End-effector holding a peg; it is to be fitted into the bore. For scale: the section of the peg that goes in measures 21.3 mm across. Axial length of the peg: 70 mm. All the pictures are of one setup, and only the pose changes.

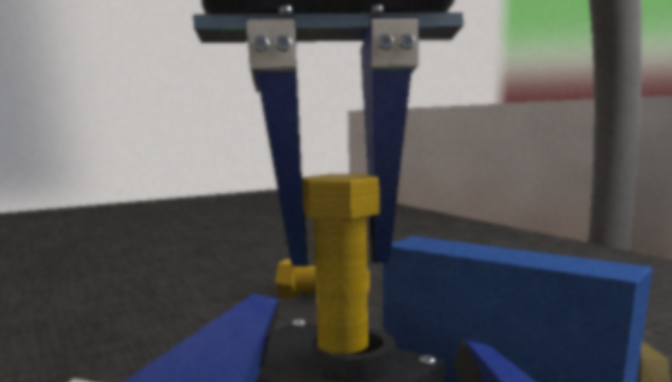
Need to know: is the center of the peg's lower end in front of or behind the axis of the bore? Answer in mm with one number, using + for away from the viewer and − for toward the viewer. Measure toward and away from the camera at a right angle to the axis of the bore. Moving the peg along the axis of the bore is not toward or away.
-1.9

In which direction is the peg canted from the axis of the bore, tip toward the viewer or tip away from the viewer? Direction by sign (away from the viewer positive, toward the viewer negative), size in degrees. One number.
0

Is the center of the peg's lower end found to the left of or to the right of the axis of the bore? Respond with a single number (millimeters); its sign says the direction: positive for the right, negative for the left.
-4.4
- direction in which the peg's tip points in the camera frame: [0.02, 0.96, 0.29]

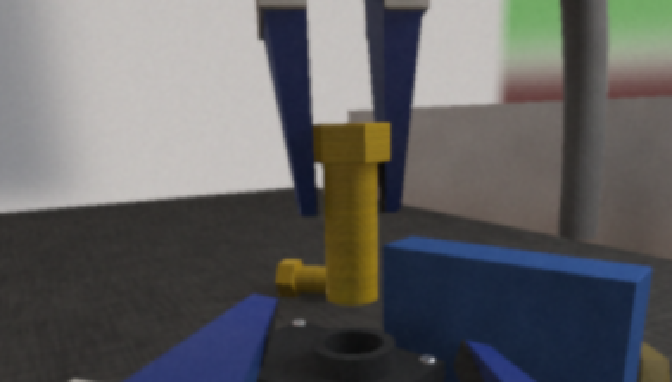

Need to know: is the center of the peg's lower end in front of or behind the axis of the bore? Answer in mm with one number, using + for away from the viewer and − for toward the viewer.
0.0

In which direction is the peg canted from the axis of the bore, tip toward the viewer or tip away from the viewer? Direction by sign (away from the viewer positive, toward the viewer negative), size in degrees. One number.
0

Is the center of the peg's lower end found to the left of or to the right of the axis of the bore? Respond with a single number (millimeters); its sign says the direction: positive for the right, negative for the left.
0.0
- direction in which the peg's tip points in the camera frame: [0.02, 0.96, 0.29]

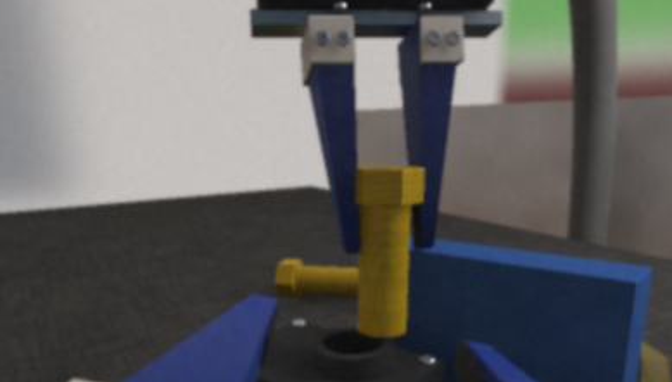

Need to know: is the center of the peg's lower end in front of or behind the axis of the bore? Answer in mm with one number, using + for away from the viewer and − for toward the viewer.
8.5

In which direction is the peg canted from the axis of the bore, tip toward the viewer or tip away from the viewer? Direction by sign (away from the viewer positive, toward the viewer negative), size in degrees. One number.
-2

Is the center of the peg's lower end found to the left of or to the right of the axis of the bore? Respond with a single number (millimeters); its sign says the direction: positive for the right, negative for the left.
12.6
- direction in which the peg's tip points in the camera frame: [0.00, 0.97, 0.26]

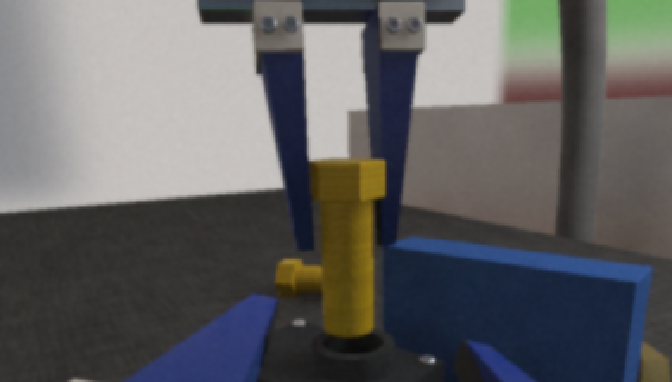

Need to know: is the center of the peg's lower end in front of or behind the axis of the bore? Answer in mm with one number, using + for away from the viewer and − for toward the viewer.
1.4

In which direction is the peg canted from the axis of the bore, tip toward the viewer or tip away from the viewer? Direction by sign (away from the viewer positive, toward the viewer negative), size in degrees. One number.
0

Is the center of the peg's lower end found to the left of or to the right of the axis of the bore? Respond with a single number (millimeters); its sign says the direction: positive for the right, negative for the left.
-1.8
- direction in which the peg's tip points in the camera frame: [0.02, 0.96, 0.29]

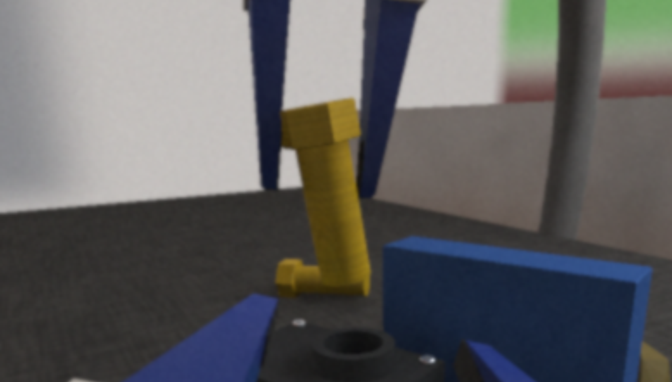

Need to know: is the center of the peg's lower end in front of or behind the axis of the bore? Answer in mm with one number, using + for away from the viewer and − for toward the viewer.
4.1

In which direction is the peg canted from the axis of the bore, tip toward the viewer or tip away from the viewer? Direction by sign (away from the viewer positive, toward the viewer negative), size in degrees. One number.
3

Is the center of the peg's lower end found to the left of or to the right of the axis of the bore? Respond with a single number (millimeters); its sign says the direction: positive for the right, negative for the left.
-2.6
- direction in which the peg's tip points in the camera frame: [0.17, 0.93, 0.33]

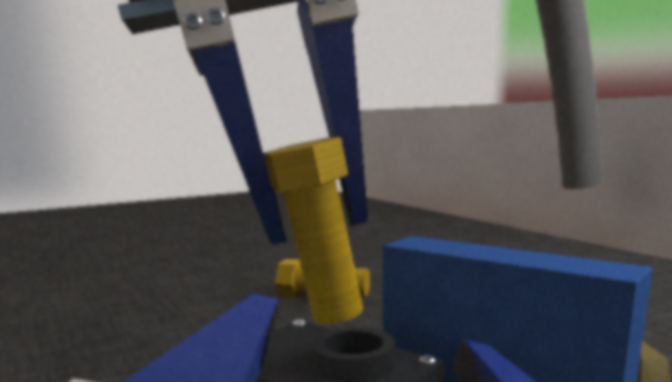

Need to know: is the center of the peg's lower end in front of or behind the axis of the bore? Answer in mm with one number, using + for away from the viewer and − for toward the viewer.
-1.4

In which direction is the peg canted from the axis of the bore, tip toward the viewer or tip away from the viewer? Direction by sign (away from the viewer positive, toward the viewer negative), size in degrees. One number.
2

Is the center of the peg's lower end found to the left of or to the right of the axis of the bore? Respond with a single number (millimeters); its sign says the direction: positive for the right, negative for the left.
-6.2
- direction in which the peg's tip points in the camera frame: [0.20, 0.93, 0.32]

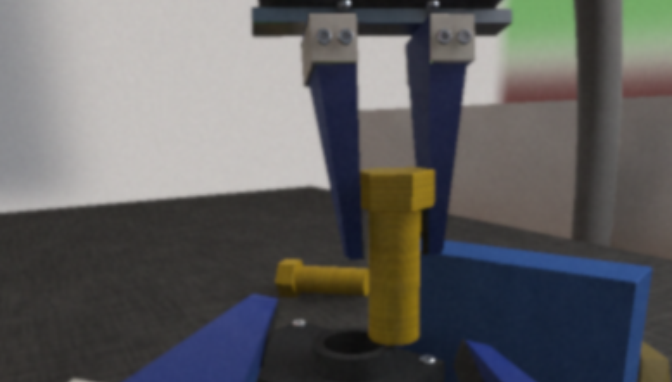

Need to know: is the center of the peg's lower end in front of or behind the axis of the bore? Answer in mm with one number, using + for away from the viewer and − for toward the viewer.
2.4

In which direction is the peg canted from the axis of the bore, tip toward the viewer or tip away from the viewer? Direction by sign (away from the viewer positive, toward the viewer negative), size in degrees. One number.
0

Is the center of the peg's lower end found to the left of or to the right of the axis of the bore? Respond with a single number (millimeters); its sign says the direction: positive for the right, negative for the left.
17.5
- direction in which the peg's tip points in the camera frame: [0.02, 0.96, 0.29]

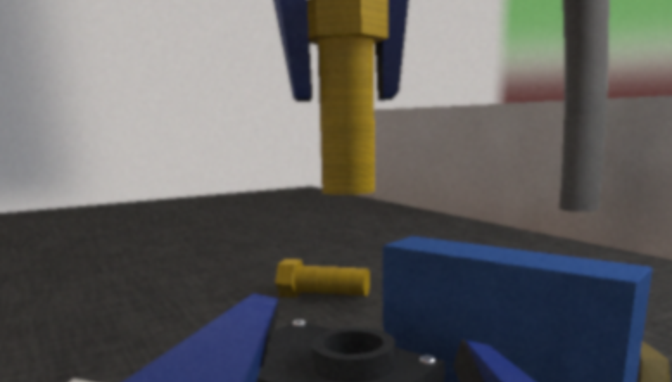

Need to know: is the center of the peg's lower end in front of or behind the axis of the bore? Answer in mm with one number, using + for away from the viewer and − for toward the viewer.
2.1

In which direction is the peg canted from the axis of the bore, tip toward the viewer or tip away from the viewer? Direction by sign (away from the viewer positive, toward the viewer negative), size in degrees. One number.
-1

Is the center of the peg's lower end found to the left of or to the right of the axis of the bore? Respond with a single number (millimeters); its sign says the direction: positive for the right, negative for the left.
-0.7
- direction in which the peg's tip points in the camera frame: [0.02, 0.96, 0.26]
